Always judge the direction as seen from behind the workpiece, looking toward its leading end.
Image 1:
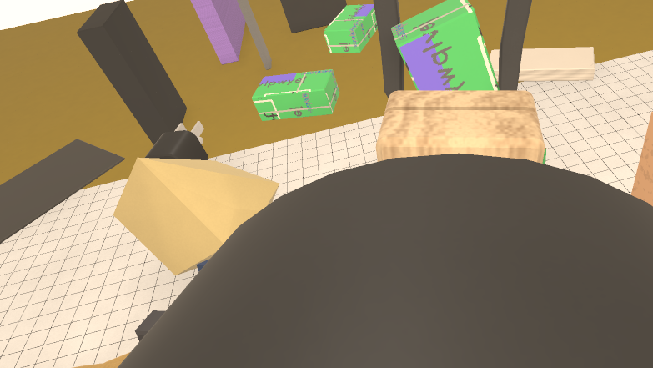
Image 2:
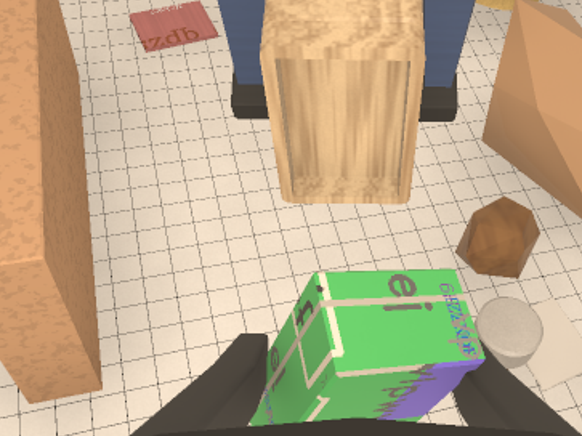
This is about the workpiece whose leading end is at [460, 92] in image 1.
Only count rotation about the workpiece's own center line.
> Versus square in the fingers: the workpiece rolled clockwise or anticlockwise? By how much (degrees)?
Clockwise, 20.3°

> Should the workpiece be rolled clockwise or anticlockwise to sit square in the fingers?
Anticlockwise

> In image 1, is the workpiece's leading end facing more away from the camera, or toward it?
Toward
